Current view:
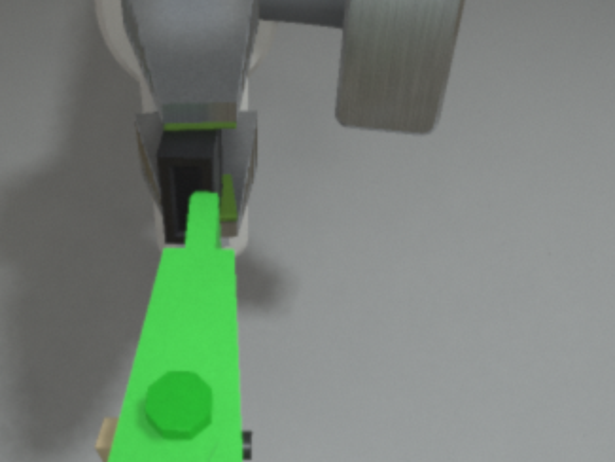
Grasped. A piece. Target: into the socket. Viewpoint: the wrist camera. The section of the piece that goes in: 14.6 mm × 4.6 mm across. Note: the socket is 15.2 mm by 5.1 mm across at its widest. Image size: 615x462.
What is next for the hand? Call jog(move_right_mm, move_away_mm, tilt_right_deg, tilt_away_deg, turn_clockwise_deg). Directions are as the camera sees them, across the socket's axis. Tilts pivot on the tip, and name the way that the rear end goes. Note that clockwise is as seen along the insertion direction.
jog(-4.2, 9.2, -3, -14, 0)
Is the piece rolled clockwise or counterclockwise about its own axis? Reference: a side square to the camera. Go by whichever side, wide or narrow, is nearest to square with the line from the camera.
counterclockwise
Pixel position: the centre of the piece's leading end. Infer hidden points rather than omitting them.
x=207, y=217
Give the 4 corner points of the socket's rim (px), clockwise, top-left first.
x=172, y=169, x=198, y=170, x=201, y=234, x=177, y=233
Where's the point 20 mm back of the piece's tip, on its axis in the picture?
x=200, y=310
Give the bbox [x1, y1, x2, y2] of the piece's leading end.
[194, 192, 219, 240]
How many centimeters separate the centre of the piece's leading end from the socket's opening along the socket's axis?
1.86 cm
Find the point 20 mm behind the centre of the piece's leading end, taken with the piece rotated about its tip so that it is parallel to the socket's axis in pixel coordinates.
x=198, y=288
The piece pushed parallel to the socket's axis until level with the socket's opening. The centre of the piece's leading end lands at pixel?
x=214, y=167
